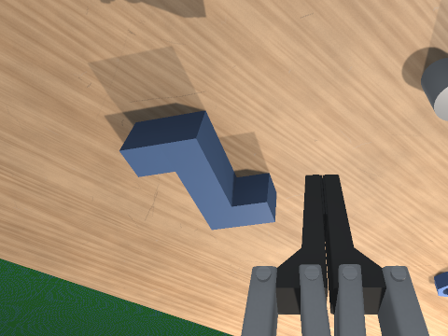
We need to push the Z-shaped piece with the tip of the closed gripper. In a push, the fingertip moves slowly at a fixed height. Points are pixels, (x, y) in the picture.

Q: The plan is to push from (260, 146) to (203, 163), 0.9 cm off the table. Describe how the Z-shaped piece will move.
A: It slides, and turns counterclockwise by about 15° (seen from above).
